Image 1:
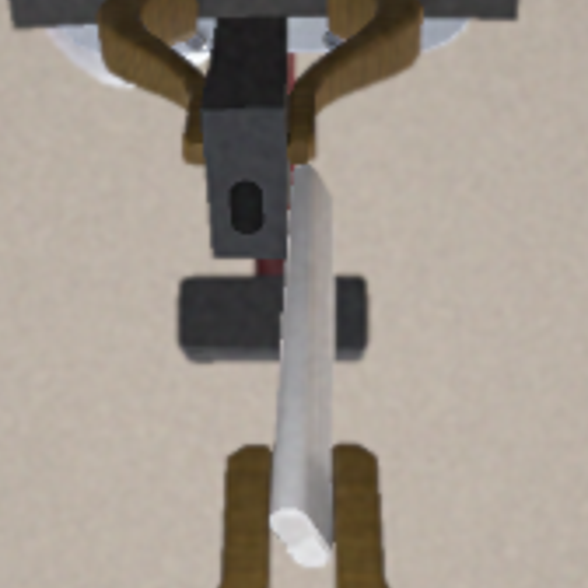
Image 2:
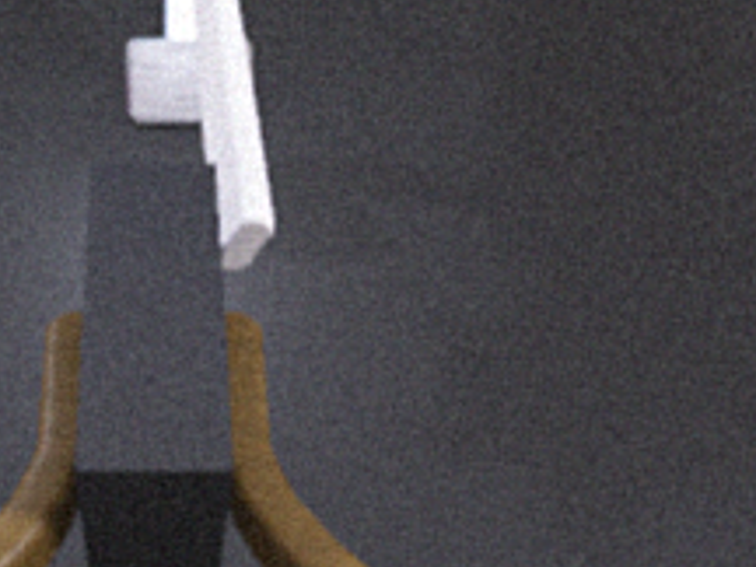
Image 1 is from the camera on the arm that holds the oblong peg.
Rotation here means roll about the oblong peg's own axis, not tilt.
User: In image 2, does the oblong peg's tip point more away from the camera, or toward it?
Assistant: Toward
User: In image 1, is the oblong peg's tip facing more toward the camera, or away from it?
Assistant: Away
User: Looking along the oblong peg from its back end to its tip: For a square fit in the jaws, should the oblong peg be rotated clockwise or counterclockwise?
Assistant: Clockwise
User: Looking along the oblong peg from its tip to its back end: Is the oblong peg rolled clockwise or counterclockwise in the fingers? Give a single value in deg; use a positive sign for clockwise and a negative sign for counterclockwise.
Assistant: 27
